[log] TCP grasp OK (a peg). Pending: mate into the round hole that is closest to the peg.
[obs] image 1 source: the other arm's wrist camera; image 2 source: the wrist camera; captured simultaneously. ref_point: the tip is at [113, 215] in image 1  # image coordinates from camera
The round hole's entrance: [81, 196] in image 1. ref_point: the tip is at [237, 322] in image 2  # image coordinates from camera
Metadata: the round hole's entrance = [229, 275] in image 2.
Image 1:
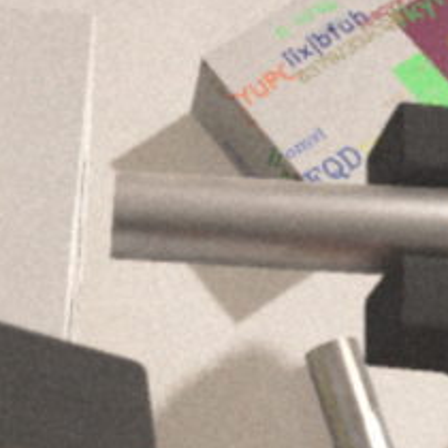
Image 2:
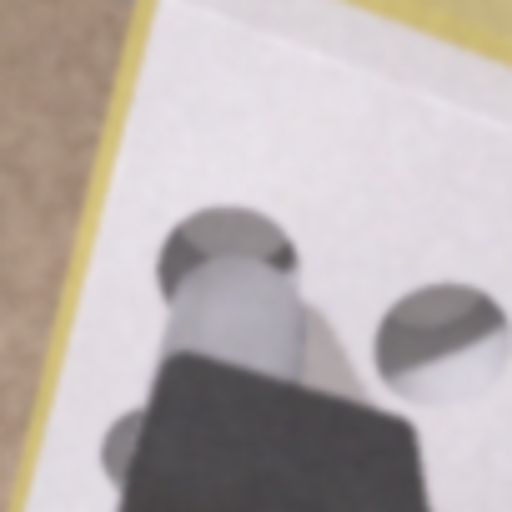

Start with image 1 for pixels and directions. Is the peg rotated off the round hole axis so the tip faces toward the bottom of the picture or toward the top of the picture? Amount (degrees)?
1° down
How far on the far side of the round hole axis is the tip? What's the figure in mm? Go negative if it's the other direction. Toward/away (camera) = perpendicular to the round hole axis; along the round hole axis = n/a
0.6
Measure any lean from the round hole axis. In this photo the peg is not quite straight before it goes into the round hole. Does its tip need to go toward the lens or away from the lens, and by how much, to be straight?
Toward the lens, 2°
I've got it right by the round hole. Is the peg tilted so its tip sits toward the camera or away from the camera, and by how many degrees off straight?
Tip away from the camera, 2°
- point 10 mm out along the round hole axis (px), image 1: [153, 202]
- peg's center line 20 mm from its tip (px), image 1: [258, 224]
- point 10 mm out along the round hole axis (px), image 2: [223, 330]
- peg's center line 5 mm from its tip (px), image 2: [232, 350]
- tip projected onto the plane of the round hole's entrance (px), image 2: [240, 297]
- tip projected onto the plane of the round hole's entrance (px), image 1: [80, 213]
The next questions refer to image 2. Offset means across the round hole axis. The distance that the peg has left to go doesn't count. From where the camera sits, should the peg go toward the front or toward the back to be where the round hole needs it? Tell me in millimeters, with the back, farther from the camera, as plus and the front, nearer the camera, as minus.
-2.0 mm
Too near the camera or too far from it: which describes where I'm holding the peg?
Too far from it.
